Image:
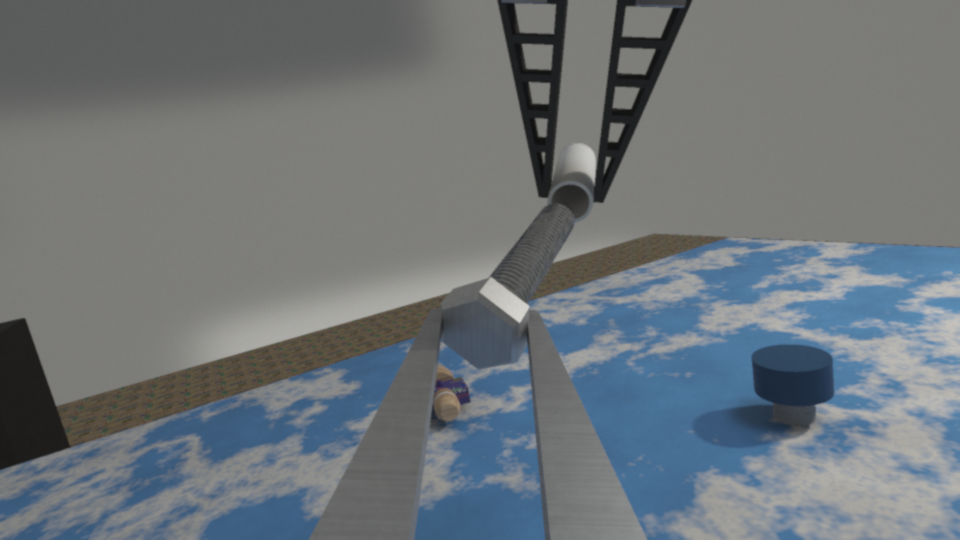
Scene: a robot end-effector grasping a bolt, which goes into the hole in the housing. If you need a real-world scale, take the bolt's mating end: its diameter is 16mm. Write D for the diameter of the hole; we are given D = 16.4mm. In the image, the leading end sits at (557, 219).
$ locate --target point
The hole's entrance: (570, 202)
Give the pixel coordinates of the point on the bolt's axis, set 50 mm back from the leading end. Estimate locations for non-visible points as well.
(518, 275)
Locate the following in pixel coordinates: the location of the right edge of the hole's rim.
(589, 205)
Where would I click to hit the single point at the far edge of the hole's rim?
(567, 219)
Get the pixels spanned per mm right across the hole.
2.3
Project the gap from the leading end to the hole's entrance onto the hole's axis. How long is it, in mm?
8 mm
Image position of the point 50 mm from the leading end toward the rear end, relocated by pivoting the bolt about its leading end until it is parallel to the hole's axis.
(545, 278)
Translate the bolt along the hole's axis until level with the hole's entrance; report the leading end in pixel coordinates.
(558, 212)
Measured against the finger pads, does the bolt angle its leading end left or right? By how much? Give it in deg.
right, 21 deg
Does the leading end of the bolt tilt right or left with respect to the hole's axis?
right
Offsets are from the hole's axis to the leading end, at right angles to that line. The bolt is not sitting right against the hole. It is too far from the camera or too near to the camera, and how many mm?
Too far from the camera, by 6 mm.
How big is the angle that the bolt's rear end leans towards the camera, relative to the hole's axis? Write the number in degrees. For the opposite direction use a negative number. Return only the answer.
-1
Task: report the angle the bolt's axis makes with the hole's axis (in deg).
11 deg
